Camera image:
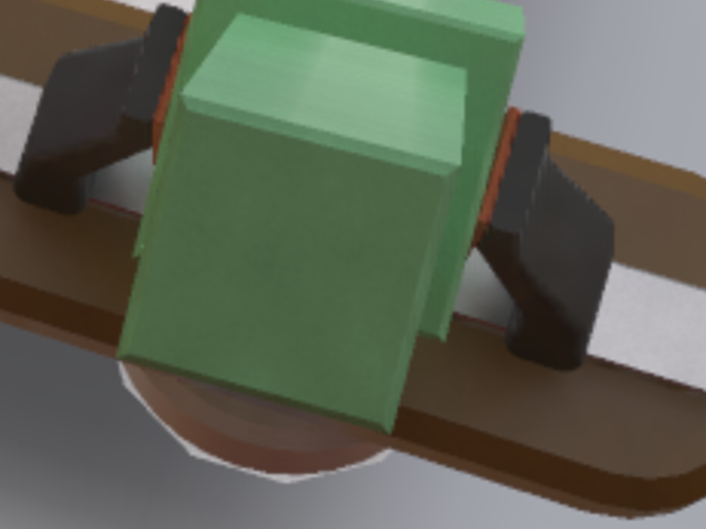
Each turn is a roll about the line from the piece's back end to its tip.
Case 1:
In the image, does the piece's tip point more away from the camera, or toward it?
Toward
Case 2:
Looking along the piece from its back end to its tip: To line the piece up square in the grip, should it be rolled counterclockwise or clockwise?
Counterclockwise
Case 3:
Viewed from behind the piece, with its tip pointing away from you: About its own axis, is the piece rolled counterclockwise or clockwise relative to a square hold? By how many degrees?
3° clockwise
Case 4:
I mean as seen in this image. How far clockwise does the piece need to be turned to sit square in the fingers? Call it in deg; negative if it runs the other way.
3
